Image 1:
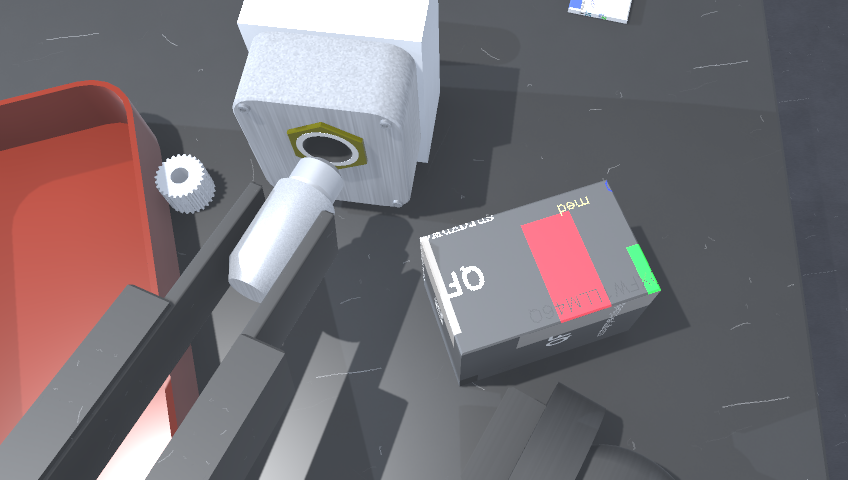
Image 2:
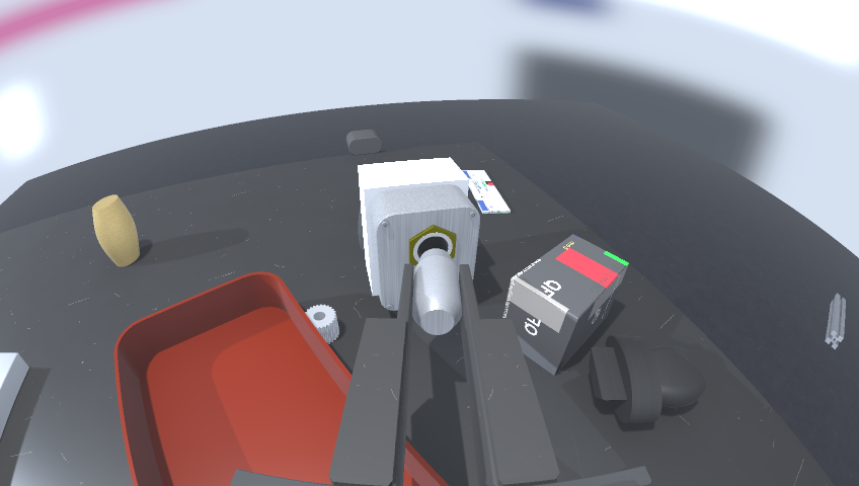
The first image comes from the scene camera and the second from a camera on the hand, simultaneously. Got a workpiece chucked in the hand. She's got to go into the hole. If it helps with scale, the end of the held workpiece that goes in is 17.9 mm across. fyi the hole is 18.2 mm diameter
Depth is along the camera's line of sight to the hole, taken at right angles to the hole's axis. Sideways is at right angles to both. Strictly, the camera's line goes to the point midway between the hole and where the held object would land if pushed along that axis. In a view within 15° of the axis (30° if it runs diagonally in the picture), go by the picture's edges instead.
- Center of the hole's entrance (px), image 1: x=327, y=149
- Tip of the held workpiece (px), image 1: x=324, y=168
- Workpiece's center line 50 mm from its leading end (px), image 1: x=253, y=283
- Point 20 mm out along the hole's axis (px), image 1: x=315, y=199
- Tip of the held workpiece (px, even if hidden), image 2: x=435, y=260
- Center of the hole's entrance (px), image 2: x=433, y=249
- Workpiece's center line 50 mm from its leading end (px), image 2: x=437, y=318
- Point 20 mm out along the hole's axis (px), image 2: x=443, y=271
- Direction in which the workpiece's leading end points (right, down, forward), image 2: [0.00, -0.47, 0.88]
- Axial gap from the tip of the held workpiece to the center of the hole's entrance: 6.3 mm
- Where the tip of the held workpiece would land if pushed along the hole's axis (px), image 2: x=432, y=253
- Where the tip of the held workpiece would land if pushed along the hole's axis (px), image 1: x=328, y=153
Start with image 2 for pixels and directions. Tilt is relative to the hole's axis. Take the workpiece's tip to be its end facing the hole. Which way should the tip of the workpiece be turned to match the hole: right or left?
Left
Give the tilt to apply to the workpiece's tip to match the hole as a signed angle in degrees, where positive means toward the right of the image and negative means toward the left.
-12°
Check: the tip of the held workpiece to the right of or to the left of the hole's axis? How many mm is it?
Left, 1.1 mm
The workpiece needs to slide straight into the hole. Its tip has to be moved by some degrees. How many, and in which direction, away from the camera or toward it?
11 degrees, toward the camera.
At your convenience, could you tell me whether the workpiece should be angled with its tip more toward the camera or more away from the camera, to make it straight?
Toward
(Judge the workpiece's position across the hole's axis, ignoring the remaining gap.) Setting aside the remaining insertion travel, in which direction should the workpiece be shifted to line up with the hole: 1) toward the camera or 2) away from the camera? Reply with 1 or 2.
1
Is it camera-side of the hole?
No.
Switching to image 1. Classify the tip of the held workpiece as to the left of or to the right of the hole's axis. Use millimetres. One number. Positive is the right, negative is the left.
+0.6
